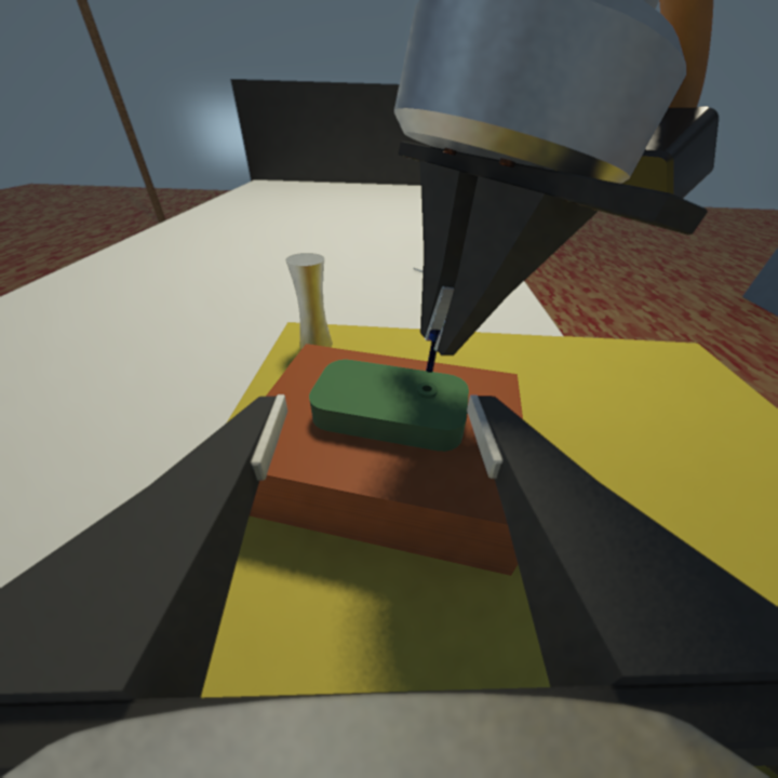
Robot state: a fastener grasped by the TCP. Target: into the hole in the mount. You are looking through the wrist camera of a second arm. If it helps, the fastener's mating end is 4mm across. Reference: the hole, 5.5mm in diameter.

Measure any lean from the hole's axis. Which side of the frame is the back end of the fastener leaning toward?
Right
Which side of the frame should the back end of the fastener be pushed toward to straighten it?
Left
